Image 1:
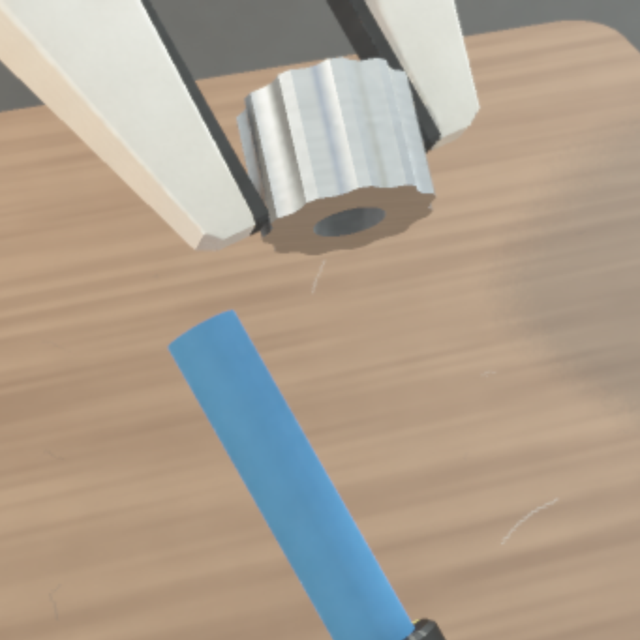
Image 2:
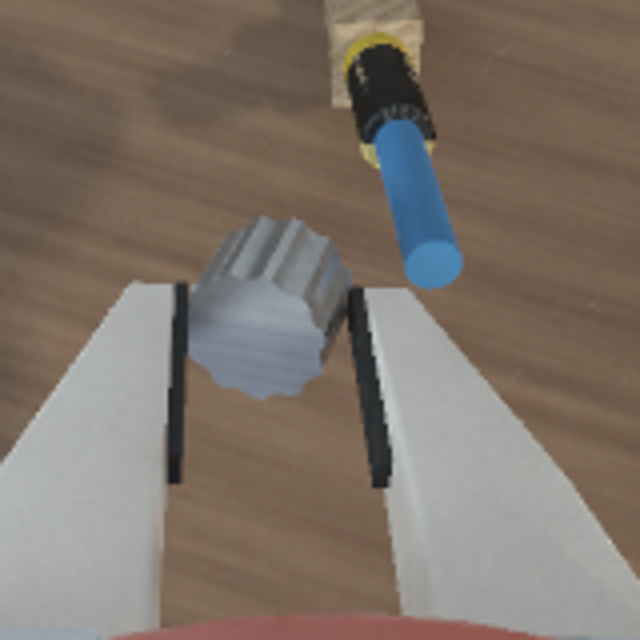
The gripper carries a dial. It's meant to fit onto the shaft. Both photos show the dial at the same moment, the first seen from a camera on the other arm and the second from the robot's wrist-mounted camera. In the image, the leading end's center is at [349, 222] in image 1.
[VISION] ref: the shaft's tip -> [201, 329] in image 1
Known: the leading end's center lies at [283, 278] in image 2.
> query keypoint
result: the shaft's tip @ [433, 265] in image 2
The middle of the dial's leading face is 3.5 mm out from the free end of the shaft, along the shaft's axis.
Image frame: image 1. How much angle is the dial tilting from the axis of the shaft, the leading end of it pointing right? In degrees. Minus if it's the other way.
-16.9
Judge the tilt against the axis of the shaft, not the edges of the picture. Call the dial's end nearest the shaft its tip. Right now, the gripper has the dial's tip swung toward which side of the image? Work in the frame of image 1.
Left
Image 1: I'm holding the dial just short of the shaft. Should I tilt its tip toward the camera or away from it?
Away from the camera.
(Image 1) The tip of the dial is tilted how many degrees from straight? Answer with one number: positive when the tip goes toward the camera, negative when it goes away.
+8.7°
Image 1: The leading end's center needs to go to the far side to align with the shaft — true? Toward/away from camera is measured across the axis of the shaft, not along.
no
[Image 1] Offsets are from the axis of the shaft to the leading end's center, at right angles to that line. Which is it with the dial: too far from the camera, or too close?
Too far from the camera, 8.8 mm.
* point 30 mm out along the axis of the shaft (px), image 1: [68, 95]
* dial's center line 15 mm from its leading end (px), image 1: [322, 104]
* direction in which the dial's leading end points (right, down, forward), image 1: [0.21, 0.97, -0.16]
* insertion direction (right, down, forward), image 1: [0.49, 0.87, -0.03]
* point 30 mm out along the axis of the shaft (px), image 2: [470, 395]
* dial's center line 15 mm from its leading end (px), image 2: [252, 338]
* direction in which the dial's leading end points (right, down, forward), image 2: [0.32, -0.59, 0.74]
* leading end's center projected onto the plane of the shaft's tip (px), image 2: [281, 264]
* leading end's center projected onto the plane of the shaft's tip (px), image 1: [364, 248]
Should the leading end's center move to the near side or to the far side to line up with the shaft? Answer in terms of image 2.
far side
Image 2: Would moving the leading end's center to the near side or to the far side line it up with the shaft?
far side
